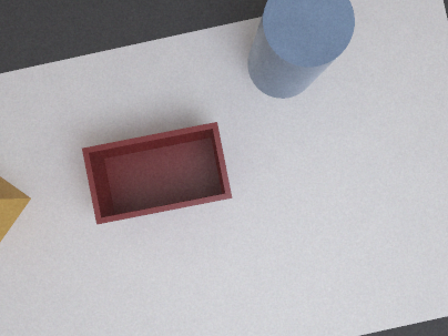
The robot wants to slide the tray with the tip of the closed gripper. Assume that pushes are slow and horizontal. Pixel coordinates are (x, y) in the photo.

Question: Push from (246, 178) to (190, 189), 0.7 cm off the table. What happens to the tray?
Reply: It slides, and turns clockwise by about 15° (seen from above).

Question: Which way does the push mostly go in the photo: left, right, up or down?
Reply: left
